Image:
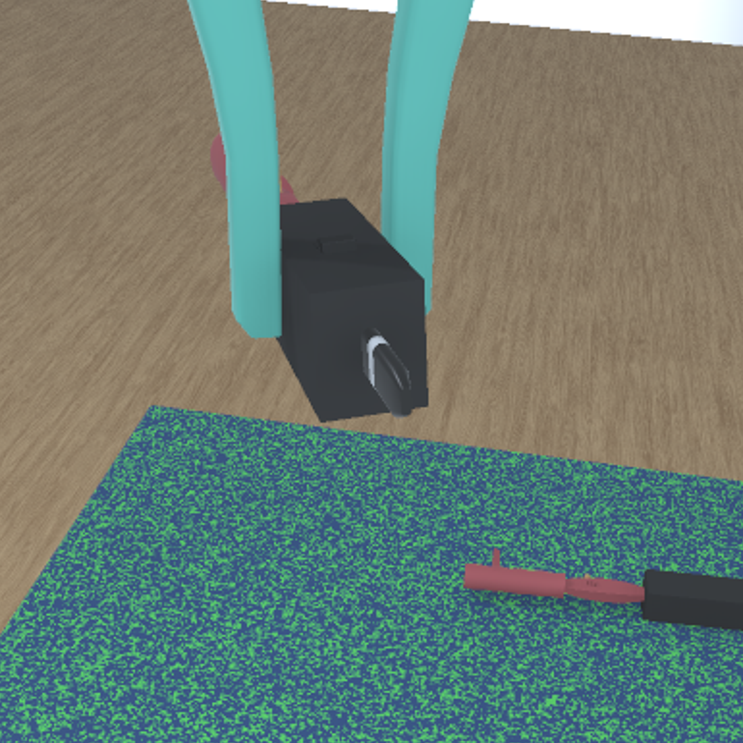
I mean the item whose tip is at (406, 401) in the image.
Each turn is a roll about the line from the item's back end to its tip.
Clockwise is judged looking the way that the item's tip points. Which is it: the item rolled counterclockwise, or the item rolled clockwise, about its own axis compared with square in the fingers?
clockwise
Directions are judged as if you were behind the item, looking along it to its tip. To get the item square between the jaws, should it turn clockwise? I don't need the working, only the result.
no
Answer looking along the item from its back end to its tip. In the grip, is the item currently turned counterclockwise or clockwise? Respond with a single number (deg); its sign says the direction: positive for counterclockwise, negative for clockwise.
-4
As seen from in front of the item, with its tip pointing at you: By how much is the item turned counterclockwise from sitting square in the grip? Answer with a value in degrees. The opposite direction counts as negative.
4
